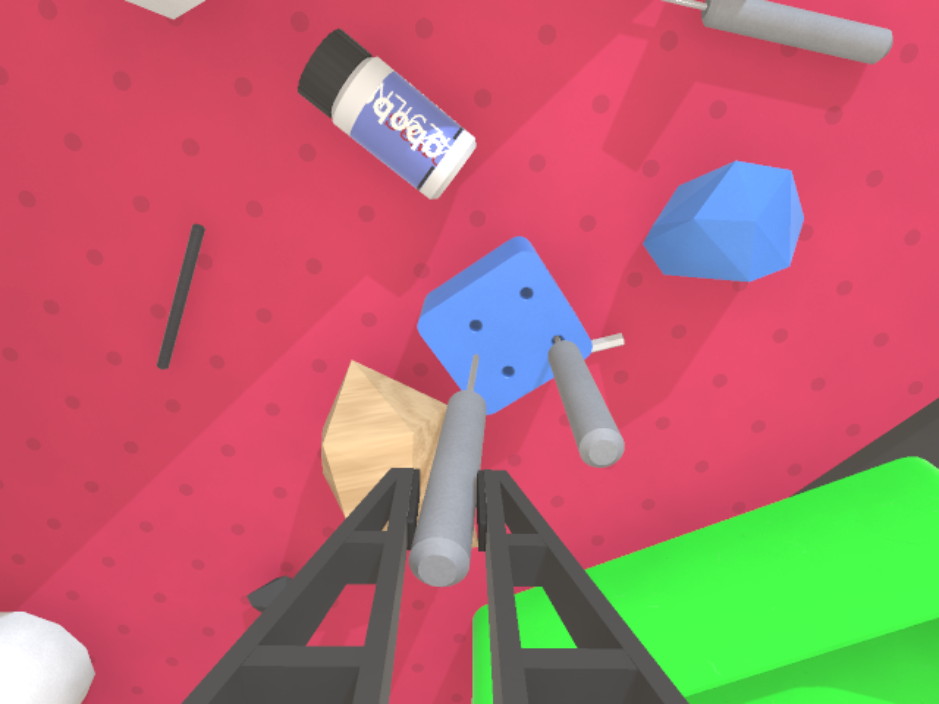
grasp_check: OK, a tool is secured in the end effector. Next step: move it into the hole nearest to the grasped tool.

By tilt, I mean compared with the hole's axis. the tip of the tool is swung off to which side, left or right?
right

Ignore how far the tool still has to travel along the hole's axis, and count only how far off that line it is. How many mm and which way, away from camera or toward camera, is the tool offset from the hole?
6 mm away from the camera.

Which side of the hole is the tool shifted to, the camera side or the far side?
The far side, 6 mm.

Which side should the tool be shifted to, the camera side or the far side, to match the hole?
The camera side, 6 mm.
